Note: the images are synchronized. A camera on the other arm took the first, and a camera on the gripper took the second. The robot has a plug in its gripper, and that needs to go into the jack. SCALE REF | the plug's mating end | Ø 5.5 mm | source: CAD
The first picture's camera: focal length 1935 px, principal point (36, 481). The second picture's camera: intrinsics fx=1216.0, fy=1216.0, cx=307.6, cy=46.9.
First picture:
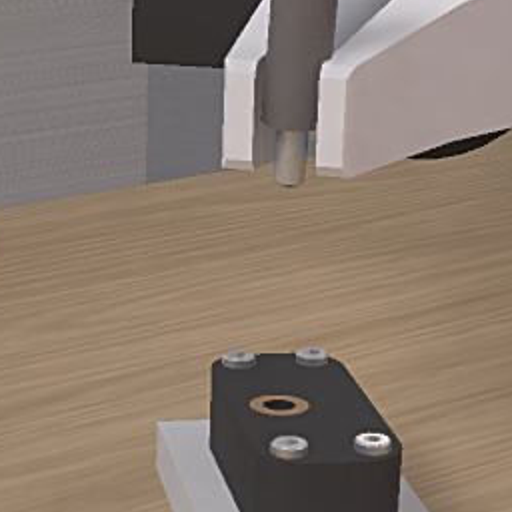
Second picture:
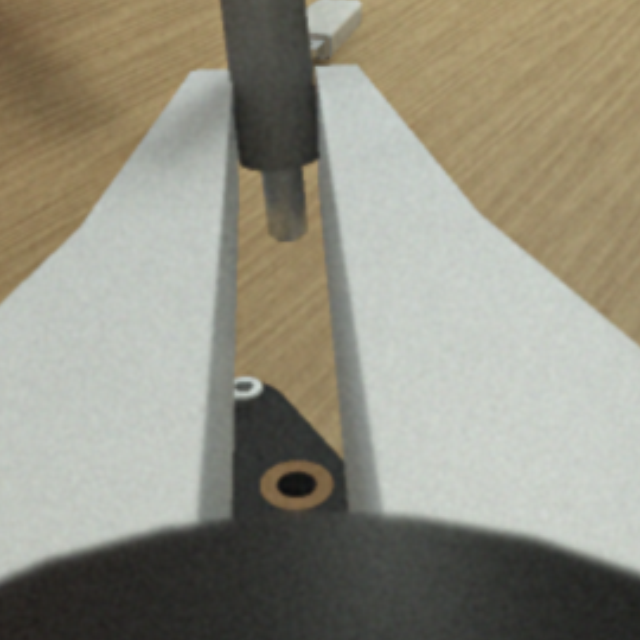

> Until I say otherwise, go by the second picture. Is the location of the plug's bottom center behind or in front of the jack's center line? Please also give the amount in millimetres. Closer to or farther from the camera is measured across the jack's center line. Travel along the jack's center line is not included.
0.0 mm

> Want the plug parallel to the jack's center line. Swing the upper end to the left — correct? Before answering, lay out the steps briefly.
Bottom at (289, 236)
30 mm back along its center line: (264, 15)
If it were straight, that would be at (282, 21)
The difference has a component of 17.6 px to the left
At about 7.96 px/mm, that's 17.6 / 7.96 = 2.2 mm
Its upper end leans asin(2.2 / 30) = 4° that way, so its bottom points to the right
So: No

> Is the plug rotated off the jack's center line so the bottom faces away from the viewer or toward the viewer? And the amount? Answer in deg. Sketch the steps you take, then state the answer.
Bottom at (289, 236)
30 mm back along its center line: (264, 15)
If it were straight, that would be at (282, 21)
The difference has a component of 7.9 px away from the viewer
At about 2.41 px/mm, that's 7.9 / 2.41 = 3.3 mm
Its upper end leans asin(3.3 / 30) = 6° that way, so its bottom points toward the viewer
So: 6° toward

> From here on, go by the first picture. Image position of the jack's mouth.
(279, 405)

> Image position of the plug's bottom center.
(288, 183)

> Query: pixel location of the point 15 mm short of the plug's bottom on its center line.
(295, 97)

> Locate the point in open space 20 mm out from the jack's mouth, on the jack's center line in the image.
(283, 295)

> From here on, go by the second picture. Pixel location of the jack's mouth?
(296, 484)

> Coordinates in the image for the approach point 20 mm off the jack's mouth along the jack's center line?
(292, 364)

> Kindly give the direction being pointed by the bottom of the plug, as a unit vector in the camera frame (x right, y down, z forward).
[0.10, 0.97, 0.22]

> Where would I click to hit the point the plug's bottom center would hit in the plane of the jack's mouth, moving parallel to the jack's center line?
(297, 484)

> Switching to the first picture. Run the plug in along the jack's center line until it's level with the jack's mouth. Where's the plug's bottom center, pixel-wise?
(278, 405)

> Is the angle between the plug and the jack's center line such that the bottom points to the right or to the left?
Left

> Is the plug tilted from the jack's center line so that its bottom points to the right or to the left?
Left
